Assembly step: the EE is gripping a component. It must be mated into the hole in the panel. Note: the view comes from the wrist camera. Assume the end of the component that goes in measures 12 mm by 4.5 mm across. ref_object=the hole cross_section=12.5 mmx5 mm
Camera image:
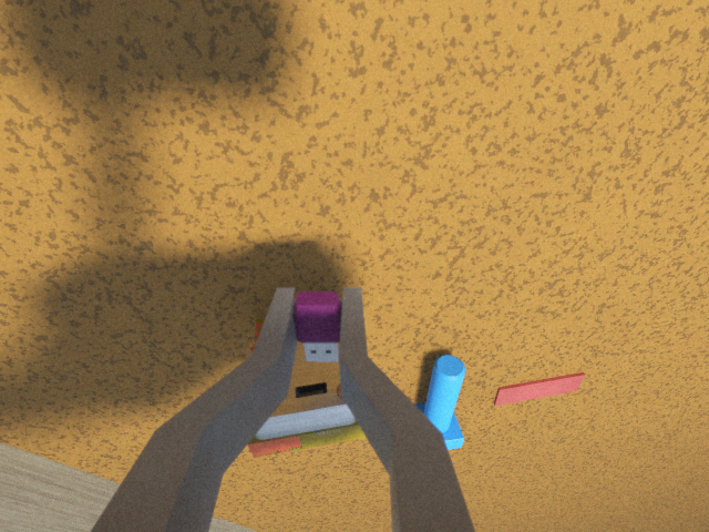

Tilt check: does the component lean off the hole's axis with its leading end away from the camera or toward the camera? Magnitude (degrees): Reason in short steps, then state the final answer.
If it were straight, the component would be seen about 38° from end-on
It's seen about 40° from end-on
Its rear end leans 40 - 38 = 2° away from the camera, so its leading end points toward the camera
Answer: Toward, 2°
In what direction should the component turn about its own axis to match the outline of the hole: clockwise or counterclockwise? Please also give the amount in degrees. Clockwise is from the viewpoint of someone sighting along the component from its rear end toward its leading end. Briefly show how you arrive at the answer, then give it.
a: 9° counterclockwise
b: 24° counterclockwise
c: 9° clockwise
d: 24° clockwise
Across its leading end, its midline runs from (306, 357) to (338, 357)
Matched to the hole, that would run from (306, 359) to (338, 355)
So it's rolled about 9° clockwise
Answer: a
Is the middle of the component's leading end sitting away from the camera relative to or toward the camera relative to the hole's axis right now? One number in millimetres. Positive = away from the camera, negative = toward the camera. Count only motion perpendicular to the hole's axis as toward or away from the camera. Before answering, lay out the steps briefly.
Leading end at (322, 357), hole at (311, 389)
Gap along the axis ≈ 16.9 mm
Pushed straight in, it lands at (327, 383)
Its miss has a component of 2.4 px away from the camera
Scale that way ≈ 2.16 px/mm
Offset = 2.4 / 2.16 = 1.1 mm
Answer: 1.1
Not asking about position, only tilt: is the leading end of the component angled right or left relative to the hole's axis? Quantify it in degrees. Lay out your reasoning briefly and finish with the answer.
Leading end at (322, 357)
20 mm back along its center line: (318, 319)
If it were straight, that would be at (315, 320)
The difference has a component of 3.5 px right
At about 2.96 px/mm, that's 3.5 / 2.96 = 1.2 mm
Its rear end leans asin(1.2 / 20) = 3° that way, so its leading end points left
Answer: Left, 3°
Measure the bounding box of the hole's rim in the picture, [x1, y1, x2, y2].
[295, 381, 327, 398]
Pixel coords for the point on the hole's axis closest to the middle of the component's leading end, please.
(305, 364)
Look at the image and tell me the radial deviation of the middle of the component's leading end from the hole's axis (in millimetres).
6.9 mm
